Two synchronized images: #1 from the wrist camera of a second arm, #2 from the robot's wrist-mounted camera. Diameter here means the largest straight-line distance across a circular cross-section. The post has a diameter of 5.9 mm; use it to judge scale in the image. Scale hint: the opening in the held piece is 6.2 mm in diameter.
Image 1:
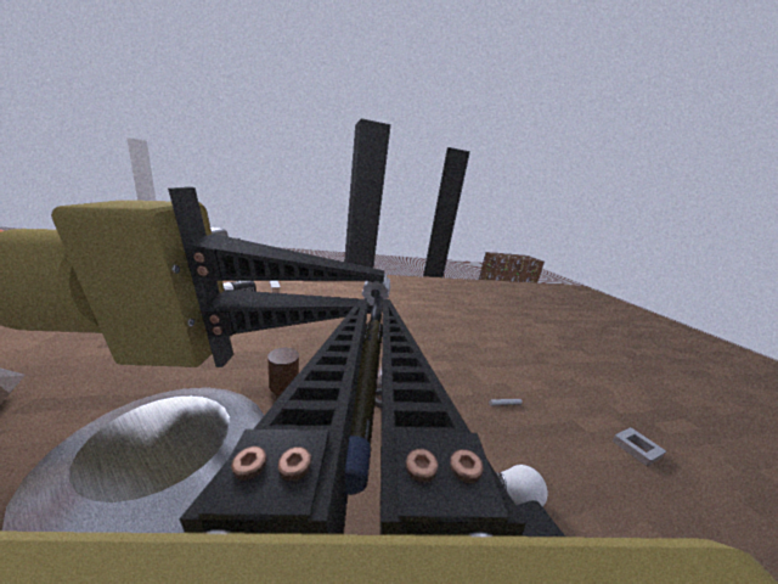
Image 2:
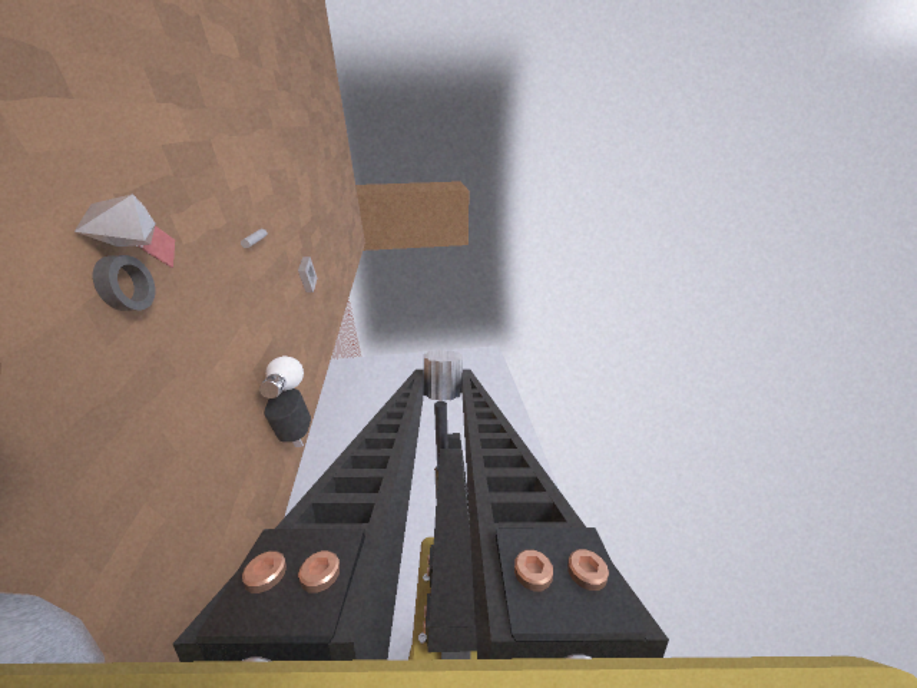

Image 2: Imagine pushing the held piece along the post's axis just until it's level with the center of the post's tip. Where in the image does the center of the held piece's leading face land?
[443, 406]

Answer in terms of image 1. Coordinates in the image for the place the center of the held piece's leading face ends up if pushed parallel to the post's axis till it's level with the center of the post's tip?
[374, 297]

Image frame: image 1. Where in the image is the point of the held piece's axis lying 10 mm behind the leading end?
[377, 287]

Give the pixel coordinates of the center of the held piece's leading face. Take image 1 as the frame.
[375, 293]

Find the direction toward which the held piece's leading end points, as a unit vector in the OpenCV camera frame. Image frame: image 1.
[-0.08, 0.42, -0.90]

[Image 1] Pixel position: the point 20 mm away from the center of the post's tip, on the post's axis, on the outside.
[380, 288]

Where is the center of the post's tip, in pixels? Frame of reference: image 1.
[378, 299]

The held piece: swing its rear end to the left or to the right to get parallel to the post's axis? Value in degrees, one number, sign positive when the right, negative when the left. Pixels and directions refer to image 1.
-2

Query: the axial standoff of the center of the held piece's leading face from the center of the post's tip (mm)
6.9

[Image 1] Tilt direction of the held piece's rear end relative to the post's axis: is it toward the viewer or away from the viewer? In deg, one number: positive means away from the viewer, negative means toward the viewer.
-3

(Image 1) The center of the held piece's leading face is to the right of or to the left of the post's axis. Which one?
Left

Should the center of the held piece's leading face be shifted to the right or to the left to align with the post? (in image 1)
Right

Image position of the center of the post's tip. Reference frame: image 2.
[440, 404]

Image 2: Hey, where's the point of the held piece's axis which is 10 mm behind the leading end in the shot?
[442, 371]

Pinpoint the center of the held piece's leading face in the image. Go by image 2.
[442, 392]
